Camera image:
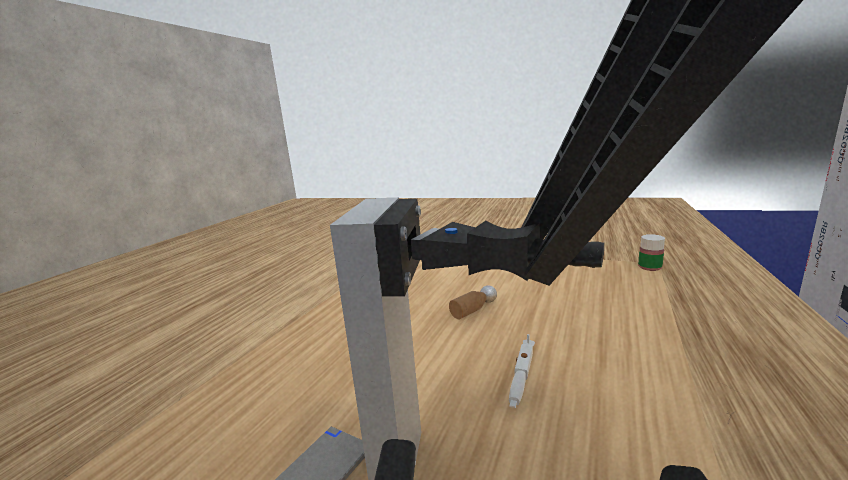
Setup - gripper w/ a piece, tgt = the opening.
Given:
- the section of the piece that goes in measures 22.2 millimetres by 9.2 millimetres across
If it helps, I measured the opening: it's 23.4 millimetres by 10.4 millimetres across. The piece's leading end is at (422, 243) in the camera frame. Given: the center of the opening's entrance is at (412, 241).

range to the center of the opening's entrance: 18.5 cm
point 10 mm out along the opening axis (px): (433, 241)
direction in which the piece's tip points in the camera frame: [-0.90, -0.06, 0.44]
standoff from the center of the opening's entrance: 4.5 mm
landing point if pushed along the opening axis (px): (412, 243)

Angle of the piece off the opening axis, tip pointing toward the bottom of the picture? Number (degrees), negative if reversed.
-5

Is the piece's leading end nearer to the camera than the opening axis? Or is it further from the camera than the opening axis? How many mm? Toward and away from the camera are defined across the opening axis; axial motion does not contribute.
Can't tell exactly from this view: somewhere between 2.0 mm nearer and 10.0 mm further. A closer look or another angle would help.

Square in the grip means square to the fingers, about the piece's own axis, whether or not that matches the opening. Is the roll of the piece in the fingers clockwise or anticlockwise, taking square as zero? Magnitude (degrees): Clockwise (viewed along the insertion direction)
18 degrees clockwise

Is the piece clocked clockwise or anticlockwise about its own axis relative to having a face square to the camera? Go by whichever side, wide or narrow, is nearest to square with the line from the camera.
anticlockwise

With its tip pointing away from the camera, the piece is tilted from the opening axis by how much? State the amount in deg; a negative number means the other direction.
18

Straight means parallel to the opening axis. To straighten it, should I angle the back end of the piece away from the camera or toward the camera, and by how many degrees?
Away from the camera, 18 degrees

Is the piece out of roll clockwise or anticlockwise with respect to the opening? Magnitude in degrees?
3 degrees clockwise
